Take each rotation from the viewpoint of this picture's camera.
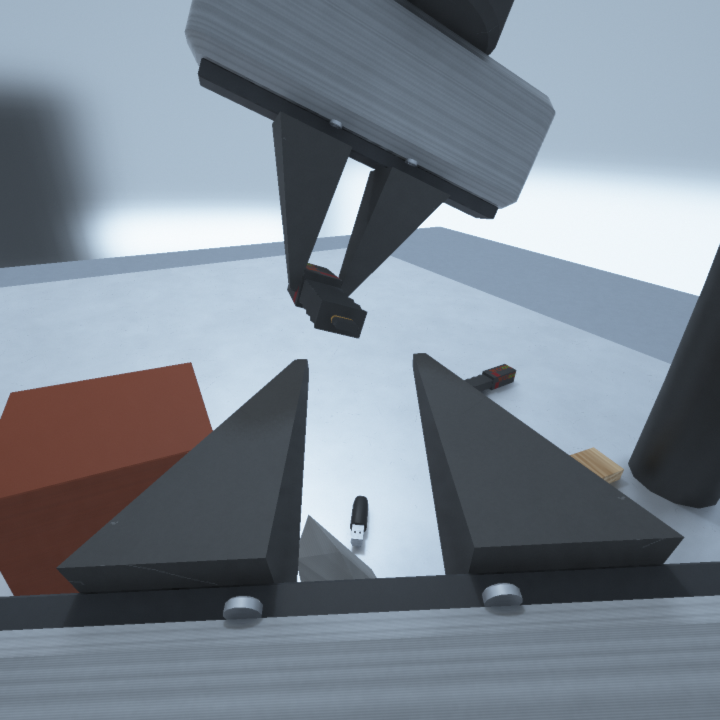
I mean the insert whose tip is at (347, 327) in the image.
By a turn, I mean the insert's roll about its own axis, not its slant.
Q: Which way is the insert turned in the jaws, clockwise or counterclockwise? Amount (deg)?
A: Counterclockwise, 4°

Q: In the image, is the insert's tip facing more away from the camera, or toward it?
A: Toward
